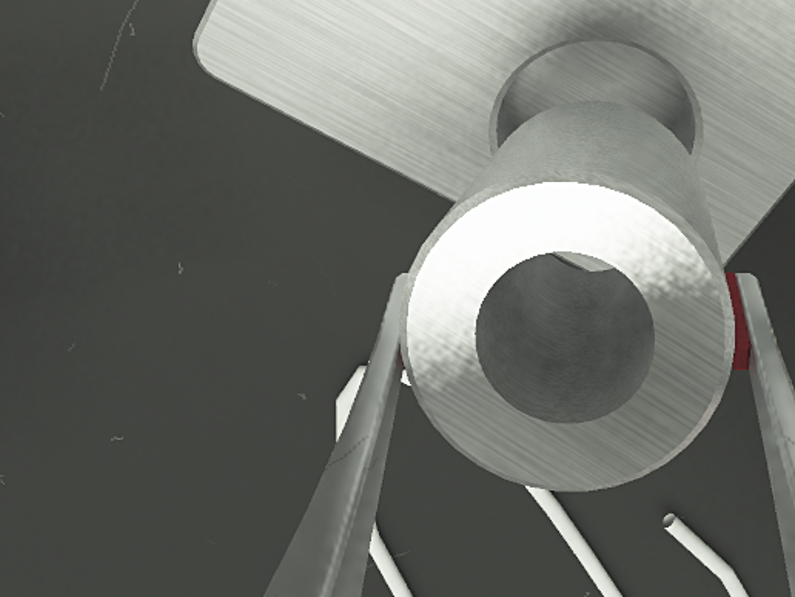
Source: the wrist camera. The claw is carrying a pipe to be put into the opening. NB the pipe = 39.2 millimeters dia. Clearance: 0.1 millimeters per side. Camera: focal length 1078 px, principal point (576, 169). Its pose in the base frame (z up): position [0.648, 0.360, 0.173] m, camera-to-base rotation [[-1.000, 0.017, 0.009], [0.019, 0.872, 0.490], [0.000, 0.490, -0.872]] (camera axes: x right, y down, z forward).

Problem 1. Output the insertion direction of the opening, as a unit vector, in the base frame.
[0.00, 0.00, -1.00]

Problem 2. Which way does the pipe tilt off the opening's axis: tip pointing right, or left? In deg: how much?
Right, 3 degrees

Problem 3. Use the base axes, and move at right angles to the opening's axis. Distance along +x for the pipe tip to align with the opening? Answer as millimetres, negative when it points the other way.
-1

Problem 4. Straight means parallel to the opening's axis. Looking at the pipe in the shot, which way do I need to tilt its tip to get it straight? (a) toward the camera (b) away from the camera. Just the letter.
a

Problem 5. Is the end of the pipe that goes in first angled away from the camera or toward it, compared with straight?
away

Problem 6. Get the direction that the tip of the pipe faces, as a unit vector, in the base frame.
[-0.06, 0.32, -0.95]

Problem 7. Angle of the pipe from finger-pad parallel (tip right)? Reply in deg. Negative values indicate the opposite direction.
4

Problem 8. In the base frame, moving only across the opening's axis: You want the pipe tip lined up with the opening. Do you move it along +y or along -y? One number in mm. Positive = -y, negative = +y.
0

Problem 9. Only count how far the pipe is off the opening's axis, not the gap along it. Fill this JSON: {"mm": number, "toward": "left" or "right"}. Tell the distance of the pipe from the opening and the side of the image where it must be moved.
{"mm": 1, "toward": "right"}

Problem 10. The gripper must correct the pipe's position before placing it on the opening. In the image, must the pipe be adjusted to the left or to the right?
To the right
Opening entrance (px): (596, 136)
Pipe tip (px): (592, 213)
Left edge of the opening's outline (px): (496, 139)
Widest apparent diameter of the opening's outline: 200 px
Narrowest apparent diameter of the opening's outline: 177 px
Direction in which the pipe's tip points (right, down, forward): [0.07, -0.19, 0.98]
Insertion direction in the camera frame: [0.00, -0.49, 0.87]
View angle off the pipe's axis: 13 degrees
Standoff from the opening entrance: 29 mm
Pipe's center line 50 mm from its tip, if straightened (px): (597, 411)
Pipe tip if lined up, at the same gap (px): (598, 215)
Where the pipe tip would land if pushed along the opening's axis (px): (590, 135)
